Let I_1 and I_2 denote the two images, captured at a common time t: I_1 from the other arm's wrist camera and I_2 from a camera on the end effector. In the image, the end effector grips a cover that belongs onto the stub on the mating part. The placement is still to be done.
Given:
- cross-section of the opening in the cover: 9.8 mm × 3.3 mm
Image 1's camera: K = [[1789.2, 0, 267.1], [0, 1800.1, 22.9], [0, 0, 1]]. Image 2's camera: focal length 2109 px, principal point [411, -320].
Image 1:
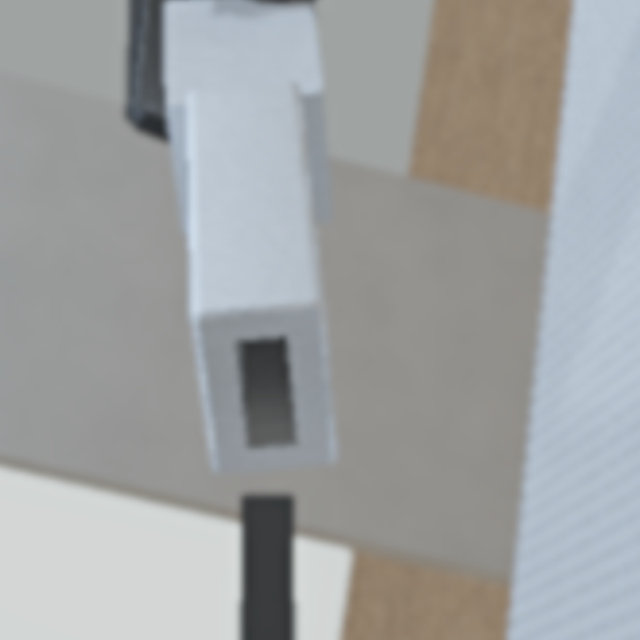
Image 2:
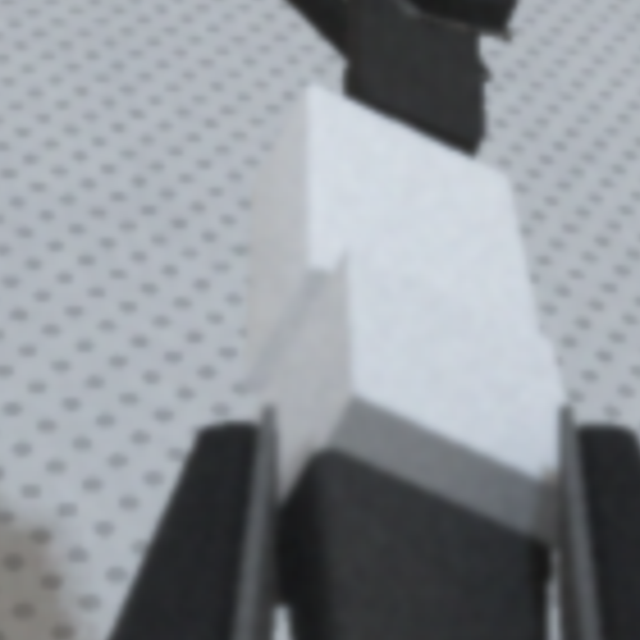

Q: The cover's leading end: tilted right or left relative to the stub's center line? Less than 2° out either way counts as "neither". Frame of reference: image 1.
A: right

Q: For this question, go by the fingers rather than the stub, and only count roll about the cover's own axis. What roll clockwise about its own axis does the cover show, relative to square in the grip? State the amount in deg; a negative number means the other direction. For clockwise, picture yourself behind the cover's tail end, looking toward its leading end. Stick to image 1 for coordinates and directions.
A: 28

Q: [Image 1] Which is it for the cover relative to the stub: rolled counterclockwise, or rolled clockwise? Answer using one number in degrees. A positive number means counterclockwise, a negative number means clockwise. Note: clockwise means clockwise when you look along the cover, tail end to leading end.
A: -4

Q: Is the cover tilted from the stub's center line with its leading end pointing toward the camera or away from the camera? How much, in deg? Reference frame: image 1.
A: toward, 2°

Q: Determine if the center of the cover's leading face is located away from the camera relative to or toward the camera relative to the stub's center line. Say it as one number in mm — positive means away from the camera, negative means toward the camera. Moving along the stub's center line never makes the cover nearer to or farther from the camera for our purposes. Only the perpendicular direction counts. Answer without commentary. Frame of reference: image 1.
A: -2.4

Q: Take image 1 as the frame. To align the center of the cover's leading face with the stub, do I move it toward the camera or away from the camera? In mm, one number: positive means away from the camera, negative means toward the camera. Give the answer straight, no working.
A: 2.4
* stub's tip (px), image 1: [267, 536]
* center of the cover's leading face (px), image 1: [266, 394]
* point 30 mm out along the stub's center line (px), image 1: [267, 201]
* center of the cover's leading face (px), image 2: [381, 181]
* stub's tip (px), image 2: [414, 128]
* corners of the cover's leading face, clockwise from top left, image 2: [309, 79], [512, 177], [450, 280], [249, 185]
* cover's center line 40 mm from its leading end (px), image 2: [415, 590]
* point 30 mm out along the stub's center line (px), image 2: [417, 387]
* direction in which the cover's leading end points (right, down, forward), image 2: [-0.05, -0.23, 0.97]
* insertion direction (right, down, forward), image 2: [0.00, -0.26, 0.97]
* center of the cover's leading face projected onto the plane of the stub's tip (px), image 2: [382, 114]
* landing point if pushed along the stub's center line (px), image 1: [266, 511]

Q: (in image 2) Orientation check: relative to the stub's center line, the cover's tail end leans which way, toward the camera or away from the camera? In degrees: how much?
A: toward, 2°

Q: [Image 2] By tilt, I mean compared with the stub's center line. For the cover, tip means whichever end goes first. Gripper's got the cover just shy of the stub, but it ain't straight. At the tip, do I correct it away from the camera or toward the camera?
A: Toward
